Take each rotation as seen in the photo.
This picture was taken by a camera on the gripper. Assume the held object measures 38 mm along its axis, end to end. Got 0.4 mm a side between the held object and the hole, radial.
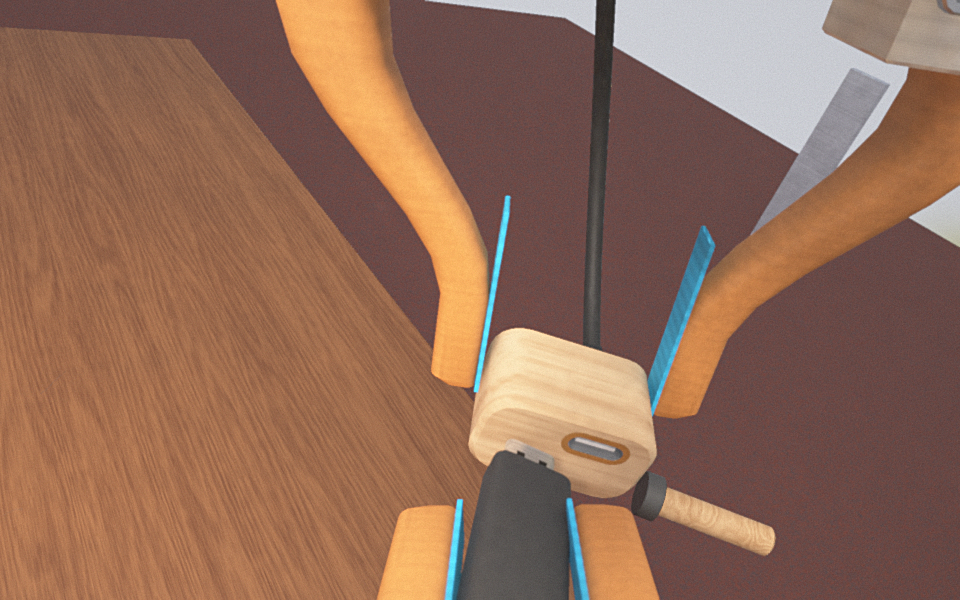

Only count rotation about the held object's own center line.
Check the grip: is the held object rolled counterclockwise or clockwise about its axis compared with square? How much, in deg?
Clockwise, 25°
